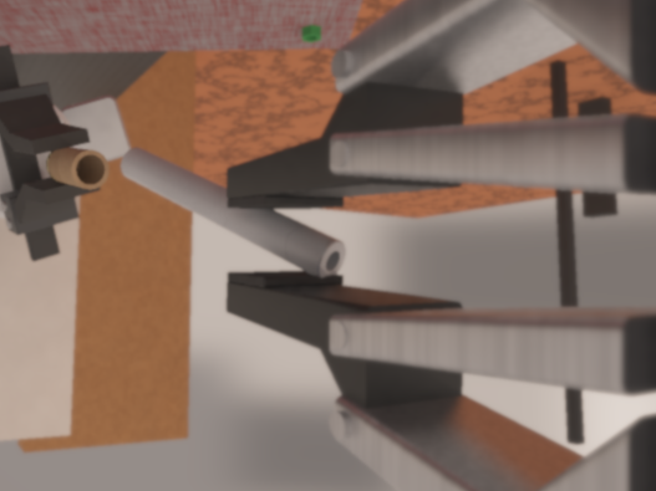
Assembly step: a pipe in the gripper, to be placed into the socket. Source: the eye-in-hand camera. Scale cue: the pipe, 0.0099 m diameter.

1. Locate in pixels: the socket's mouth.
[90, 169]

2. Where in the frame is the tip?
[134, 163]

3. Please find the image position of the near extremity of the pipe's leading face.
[121, 161]

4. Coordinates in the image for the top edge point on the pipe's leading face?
[138, 147]

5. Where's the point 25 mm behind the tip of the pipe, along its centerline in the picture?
[186, 188]

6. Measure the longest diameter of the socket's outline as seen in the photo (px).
30 px

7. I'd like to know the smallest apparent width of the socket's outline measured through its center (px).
29 px

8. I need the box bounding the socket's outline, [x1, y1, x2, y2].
[76, 154, 104, 184]

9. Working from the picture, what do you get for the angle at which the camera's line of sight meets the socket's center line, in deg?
21°

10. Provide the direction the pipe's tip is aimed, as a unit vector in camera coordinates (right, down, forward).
[-0.66, -0.36, 0.66]

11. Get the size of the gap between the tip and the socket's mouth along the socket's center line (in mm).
30.7 mm

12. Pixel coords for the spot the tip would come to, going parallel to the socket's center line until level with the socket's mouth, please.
[97, 157]

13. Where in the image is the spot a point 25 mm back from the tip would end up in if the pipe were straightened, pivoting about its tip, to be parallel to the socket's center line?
[172, 168]

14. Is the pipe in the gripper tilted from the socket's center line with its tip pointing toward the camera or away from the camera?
Toward

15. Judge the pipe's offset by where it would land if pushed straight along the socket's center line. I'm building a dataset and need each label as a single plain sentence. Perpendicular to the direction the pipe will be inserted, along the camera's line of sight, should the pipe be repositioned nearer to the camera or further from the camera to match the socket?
It should be repositioned nearer to the camera.

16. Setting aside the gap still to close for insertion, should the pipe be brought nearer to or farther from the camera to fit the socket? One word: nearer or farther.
nearer

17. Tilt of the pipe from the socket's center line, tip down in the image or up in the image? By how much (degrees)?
Up, 11°

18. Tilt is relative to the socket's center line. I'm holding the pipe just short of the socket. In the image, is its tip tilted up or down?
Up

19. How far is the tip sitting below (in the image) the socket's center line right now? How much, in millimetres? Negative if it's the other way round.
-4.6

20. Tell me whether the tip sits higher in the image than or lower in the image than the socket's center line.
Higher
